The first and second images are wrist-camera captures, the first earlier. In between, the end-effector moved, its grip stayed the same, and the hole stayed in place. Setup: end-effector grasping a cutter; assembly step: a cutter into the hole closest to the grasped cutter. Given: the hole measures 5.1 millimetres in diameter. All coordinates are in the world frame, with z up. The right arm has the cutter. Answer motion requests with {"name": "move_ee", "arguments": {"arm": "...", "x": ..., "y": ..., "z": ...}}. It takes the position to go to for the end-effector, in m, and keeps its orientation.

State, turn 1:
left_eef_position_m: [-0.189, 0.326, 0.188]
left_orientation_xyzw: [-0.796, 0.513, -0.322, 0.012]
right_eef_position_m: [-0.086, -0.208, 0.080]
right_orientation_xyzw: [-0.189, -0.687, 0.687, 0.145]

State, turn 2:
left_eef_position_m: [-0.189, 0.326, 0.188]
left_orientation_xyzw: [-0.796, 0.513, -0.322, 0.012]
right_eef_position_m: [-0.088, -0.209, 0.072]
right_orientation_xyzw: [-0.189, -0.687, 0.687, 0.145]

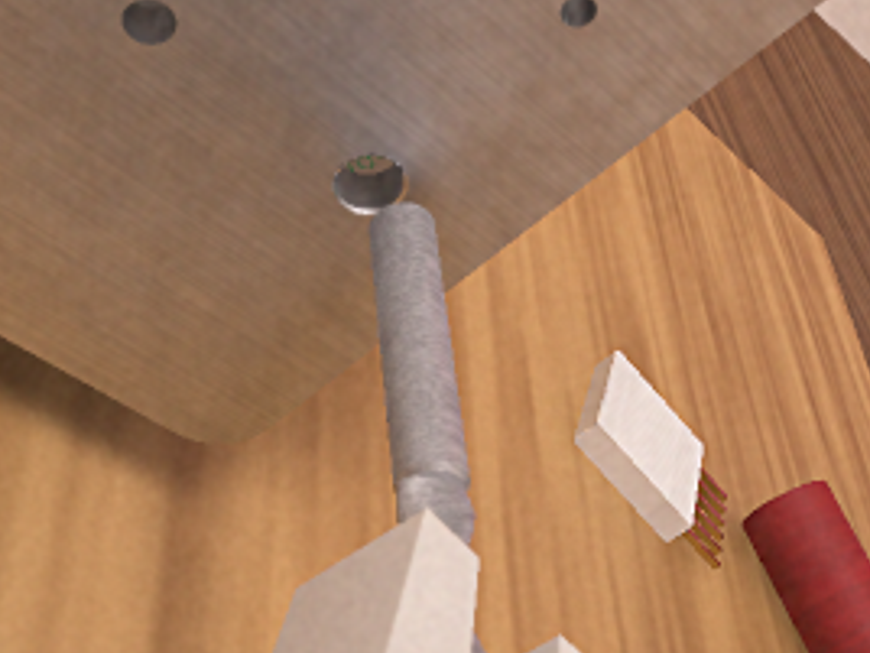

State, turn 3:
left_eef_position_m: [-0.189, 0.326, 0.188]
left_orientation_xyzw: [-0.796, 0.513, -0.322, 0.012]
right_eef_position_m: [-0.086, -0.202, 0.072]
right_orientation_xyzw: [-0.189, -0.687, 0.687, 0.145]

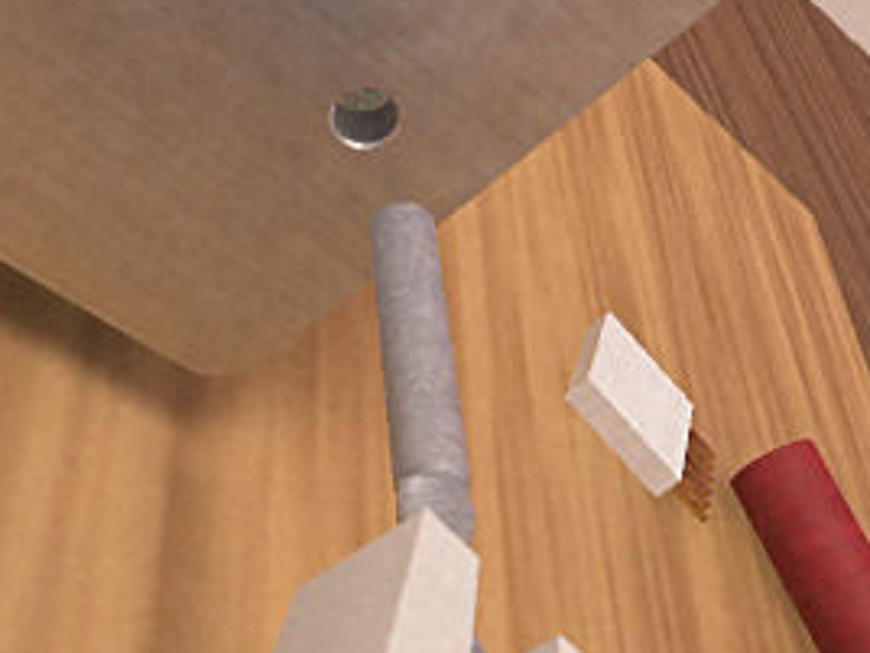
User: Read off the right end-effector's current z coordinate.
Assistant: 0.072
